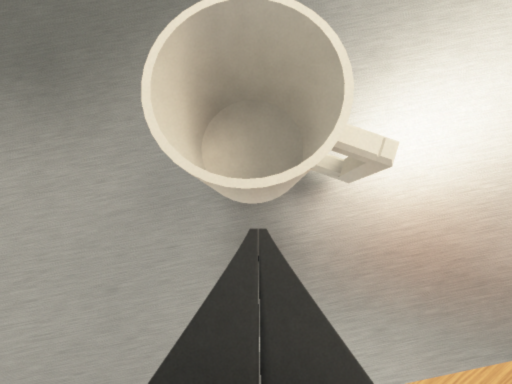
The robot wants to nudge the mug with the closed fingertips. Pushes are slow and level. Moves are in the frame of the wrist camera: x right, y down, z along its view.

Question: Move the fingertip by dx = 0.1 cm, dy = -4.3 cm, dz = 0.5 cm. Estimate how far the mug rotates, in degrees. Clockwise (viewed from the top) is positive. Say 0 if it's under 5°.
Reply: 0

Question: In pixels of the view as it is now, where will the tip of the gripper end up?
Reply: (260, 152)

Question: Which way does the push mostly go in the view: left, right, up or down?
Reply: up

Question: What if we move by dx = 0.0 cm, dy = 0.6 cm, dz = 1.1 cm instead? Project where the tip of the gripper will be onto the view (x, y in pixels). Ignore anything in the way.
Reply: (258, 245)

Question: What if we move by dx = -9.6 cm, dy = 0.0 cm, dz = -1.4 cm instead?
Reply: (27, 247)

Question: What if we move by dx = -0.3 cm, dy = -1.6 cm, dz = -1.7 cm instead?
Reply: (252, 209)

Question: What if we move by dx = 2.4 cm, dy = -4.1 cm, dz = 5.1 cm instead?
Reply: (290, 166)

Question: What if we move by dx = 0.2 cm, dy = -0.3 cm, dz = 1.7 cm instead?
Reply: (261, 227)

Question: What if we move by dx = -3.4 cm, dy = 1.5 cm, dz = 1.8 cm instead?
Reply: (198, 258)
